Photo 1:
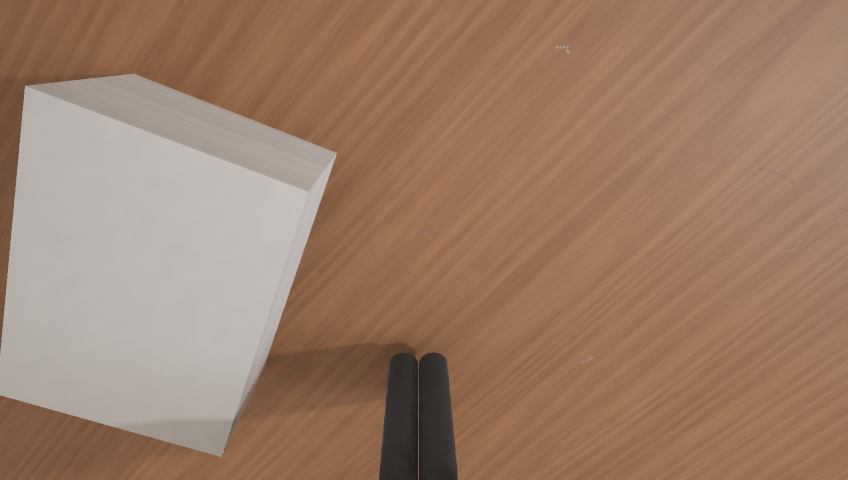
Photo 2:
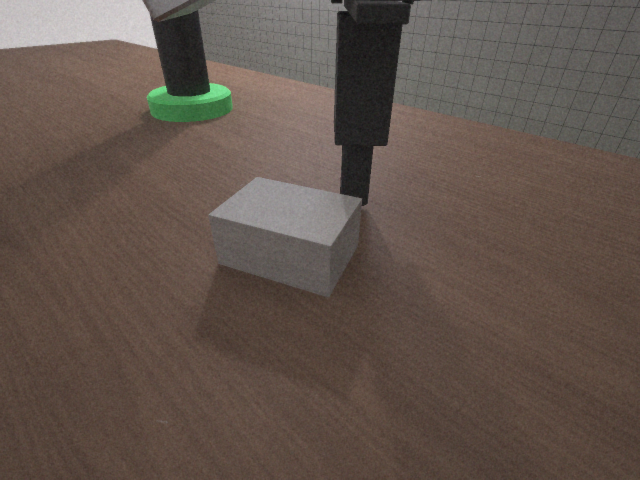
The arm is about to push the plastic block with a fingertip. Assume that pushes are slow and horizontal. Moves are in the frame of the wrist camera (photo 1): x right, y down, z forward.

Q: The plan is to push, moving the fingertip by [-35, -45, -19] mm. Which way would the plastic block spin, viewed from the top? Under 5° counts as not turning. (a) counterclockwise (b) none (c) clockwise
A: a
